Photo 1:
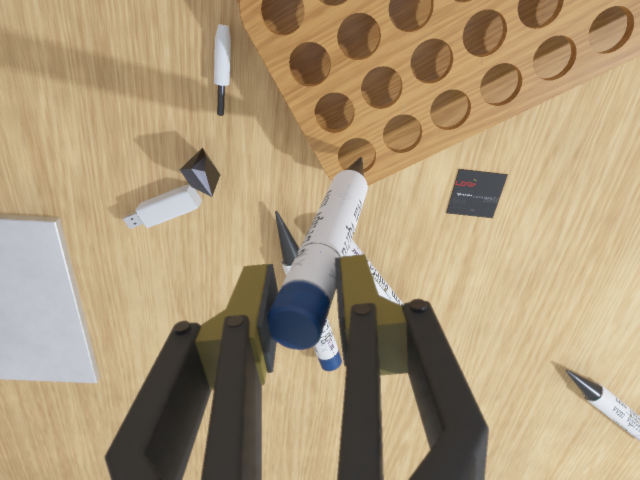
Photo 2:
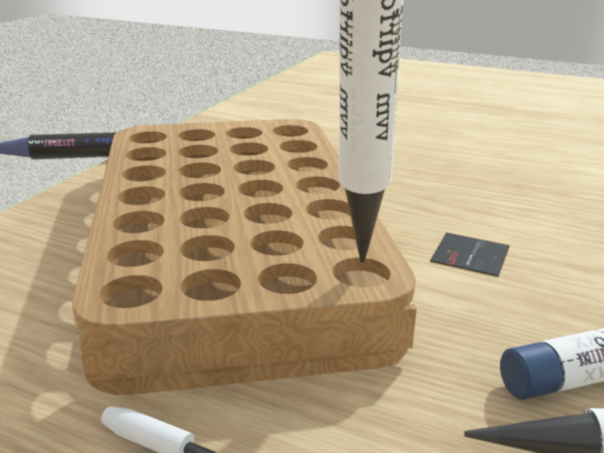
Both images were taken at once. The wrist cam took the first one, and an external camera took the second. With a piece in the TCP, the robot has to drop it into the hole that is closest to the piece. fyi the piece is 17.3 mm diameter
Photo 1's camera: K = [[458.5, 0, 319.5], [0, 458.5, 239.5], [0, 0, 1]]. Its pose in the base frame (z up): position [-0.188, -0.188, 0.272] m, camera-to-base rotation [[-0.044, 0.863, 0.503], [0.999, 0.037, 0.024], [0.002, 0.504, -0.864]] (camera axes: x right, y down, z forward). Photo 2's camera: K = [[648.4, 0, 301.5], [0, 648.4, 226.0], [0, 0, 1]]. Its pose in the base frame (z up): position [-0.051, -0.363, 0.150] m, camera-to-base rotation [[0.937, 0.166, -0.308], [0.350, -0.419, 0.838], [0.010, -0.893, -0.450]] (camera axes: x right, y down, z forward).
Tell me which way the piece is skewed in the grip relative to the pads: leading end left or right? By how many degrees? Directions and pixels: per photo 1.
Right, 13°
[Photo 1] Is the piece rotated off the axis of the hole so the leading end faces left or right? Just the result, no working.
Right
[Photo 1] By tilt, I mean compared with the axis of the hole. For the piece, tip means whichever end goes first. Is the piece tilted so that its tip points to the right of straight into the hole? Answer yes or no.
yes
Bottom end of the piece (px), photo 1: [360, 158]
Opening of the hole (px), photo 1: [356, 156]
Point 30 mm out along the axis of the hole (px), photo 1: [361, 177]
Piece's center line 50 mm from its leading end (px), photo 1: [344, 198]
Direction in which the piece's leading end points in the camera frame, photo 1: [0.22, -0.51, 0.83]
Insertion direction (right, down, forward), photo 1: [0.00, -0.50, 0.86]
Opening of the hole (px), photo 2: [361, 271]
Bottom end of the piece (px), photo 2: [362, 261]
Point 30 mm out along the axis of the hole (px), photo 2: [365, 197]
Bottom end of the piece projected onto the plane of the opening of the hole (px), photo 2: [361, 269]
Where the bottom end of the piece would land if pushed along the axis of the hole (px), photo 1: [360, 156]
